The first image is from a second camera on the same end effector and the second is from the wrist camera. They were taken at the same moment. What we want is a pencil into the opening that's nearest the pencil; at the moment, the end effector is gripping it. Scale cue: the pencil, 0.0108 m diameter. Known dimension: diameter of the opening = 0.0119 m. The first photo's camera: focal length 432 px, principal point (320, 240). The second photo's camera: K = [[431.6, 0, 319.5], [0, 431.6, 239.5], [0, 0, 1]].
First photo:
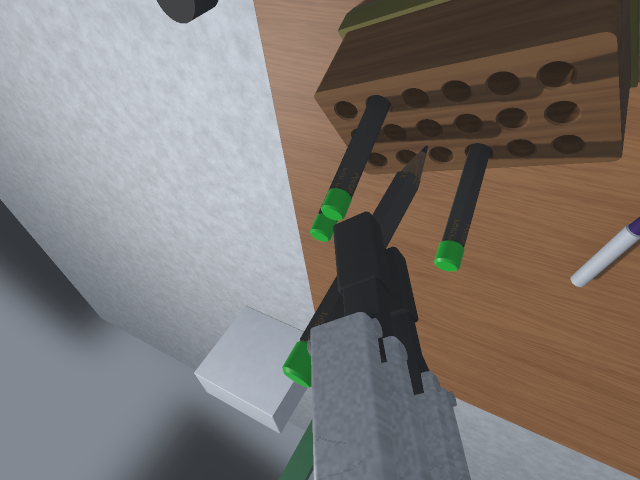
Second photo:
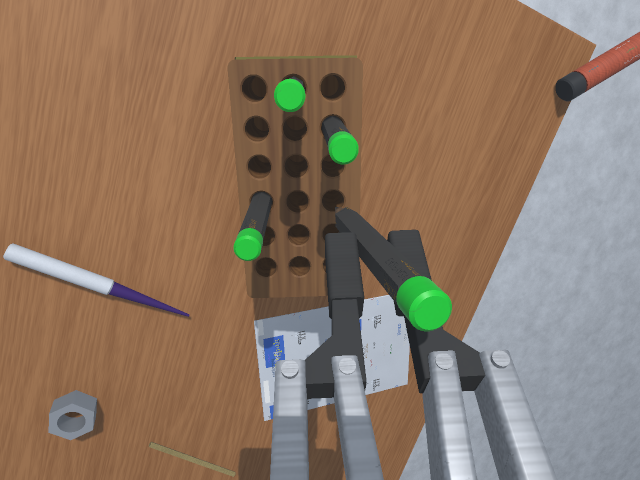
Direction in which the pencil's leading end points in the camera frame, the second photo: [-0.18, -0.30, 0.94]
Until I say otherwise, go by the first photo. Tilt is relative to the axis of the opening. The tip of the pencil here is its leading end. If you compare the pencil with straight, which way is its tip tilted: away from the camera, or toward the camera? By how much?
Away from the camera, 5 degrees
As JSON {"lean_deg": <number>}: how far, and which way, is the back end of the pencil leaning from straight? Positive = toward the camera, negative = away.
{"lean_deg": 5}
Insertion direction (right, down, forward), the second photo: [-0.04, -0.37, 0.93]
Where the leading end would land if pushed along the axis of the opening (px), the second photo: (332, 191)
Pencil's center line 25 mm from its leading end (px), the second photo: (349, 222)
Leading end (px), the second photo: (336, 208)
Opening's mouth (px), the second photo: (333, 201)
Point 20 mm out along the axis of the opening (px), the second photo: (335, 213)
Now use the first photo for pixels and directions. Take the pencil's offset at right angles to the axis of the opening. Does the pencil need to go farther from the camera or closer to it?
Closer to the camera, by 3.2 mm.
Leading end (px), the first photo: (426, 146)
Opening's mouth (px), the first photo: (456, 92)
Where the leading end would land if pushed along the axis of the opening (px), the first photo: (444, 95)
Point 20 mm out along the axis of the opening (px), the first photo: (444, 127)
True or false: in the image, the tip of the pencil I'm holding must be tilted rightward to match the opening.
False
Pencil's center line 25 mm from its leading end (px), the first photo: (402, 189)
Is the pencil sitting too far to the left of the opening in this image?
Yes
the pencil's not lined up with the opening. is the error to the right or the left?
to the left
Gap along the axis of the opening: 28.8 mm
